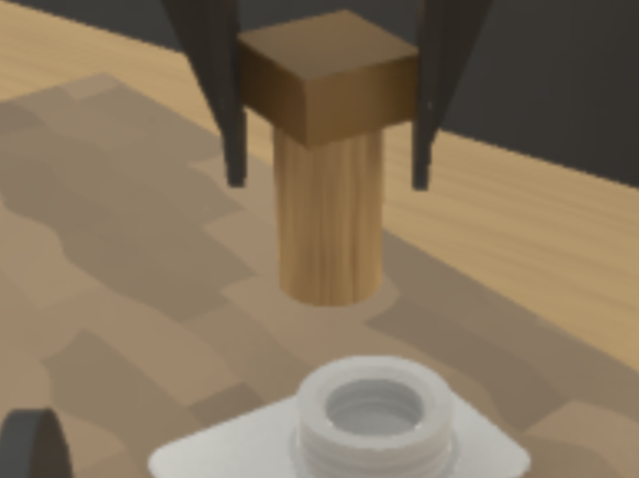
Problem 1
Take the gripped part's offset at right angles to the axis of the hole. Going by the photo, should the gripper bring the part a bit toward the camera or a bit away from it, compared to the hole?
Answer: A bit toward the camera, 8.5 mm.
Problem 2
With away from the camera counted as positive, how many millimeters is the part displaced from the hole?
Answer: 8.5 mm
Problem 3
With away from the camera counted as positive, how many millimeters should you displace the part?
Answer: -8.5 mm
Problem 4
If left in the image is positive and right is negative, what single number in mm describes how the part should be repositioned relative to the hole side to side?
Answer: -9.1 mm
